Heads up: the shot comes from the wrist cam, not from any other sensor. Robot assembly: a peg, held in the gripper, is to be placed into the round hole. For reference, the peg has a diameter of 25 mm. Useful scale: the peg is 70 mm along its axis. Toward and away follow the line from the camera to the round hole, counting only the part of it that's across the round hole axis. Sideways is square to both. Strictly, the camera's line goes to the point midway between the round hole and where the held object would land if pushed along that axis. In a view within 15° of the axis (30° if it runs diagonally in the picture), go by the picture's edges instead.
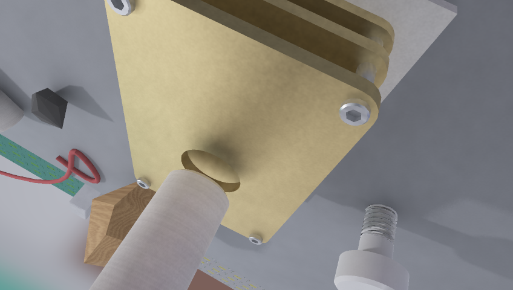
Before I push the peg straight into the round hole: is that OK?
Yes. It's lined up and straight, so push it straight in.
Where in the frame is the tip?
(200, 187)
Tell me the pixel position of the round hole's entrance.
(210, 172)
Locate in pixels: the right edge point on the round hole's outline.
(238, 188)
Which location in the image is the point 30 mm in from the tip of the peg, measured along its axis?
(155, 264)
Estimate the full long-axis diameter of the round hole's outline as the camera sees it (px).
66 px
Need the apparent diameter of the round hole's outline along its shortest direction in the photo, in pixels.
31 px
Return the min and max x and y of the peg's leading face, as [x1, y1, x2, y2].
[174, 169, 227, 204]
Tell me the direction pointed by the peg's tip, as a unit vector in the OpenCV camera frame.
[0.37, -0.72, 0.59]
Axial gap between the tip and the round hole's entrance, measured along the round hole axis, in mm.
7.7 mm
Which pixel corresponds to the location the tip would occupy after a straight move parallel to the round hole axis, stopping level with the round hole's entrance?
(210, 172)
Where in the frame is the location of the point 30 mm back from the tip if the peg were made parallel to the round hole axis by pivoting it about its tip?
(154, 264)
